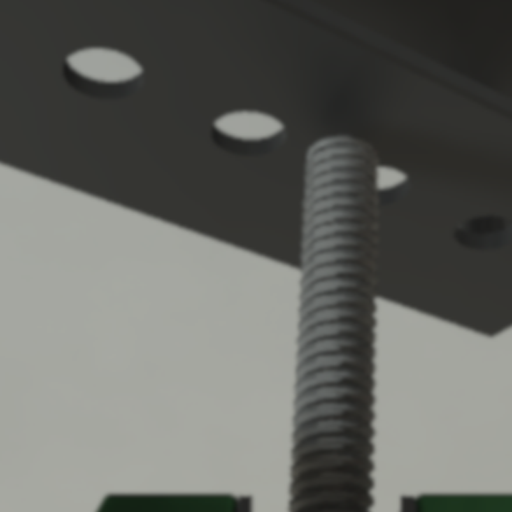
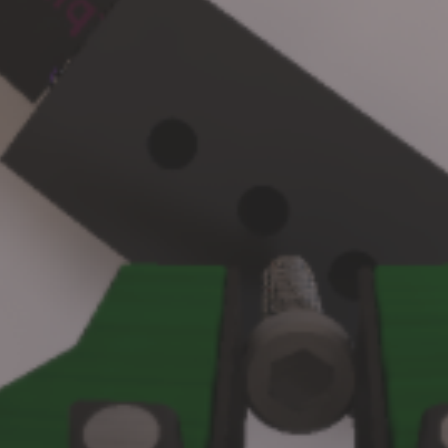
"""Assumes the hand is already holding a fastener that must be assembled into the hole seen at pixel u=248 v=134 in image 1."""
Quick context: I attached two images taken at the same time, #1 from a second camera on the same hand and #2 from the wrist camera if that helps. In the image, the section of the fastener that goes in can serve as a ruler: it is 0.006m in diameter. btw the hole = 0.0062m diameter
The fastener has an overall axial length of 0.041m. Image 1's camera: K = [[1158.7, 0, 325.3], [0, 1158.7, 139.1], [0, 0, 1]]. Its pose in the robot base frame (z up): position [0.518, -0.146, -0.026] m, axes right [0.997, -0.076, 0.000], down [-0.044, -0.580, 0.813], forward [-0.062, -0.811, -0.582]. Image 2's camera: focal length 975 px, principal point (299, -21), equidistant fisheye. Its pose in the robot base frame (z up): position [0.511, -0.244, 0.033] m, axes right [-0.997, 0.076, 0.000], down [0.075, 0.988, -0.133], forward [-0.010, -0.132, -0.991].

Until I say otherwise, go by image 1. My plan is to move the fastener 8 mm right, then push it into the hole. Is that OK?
Not yet. That move goes the wrong way. Swing the fastener's rear end 2.0 deg right, pivoting on its tip. Move the fastener 8 mm left. Then push it straight in.

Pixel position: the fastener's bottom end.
(342, 155)

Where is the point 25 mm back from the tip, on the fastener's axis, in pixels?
(333, 448)

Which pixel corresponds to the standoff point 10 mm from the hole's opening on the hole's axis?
(243, 238)

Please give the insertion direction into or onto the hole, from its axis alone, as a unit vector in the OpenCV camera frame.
[0.00, -0.81, 0.58]

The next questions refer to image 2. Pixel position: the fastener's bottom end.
(288, 278)

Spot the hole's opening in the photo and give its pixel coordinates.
(354, 276)

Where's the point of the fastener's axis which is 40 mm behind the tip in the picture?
(300, 377)

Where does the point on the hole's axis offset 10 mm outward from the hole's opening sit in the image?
(359, 291)

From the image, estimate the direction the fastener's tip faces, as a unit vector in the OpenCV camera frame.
[-0.03, 0.11, 0.99]

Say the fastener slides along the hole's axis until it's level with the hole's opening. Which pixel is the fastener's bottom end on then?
(288, 275)

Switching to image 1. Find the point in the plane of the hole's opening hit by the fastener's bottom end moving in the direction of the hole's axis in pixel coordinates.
(342, 135)

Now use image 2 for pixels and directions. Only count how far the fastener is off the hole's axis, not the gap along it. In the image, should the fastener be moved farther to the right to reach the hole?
Yes
